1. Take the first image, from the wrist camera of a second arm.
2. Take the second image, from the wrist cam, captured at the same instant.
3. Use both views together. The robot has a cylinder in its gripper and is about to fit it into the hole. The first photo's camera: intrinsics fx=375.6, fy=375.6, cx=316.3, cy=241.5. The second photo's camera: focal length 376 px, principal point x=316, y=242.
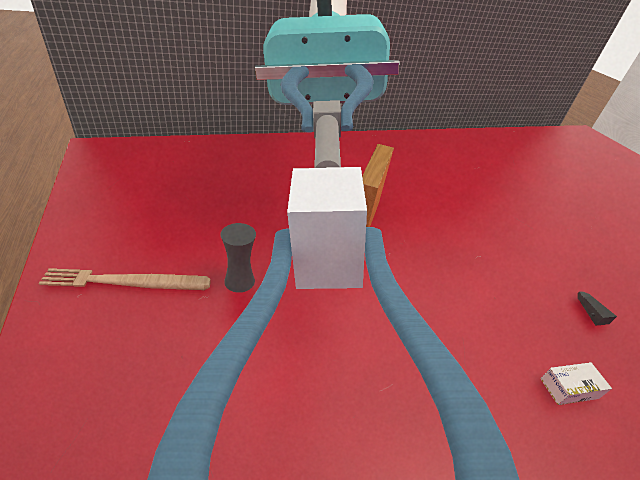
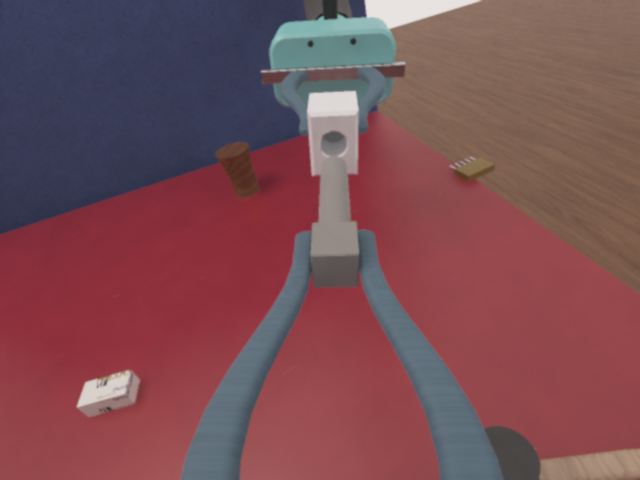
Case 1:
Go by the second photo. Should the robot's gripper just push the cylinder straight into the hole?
Yes. It's lined up and straight, so push it straight in.
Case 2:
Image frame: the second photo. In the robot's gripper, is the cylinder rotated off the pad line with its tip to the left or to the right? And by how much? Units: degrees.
0°
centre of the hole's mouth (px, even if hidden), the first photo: x=327, y=202
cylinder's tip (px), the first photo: x=327, y=172
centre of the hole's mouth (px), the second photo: x=333, y=144
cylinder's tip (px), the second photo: x=333, y=167
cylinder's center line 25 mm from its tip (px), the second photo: x=334, y=195
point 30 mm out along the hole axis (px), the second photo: x=333, y=172
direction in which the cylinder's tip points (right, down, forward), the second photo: [0.03, -0.64, 0.77]
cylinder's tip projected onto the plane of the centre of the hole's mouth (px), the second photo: x=333, y=144
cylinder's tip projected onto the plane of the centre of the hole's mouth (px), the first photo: x=327, y=202
